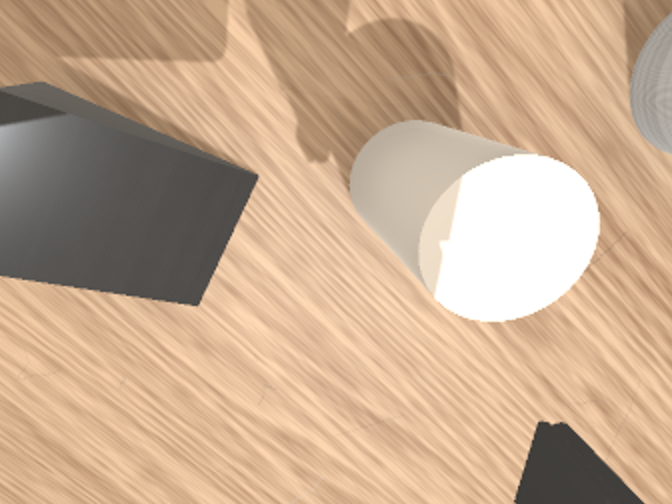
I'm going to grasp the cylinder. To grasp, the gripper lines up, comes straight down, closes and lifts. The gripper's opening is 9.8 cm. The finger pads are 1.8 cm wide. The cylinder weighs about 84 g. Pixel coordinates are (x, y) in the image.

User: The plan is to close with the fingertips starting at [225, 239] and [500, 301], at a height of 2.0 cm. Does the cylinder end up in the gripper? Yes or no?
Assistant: No
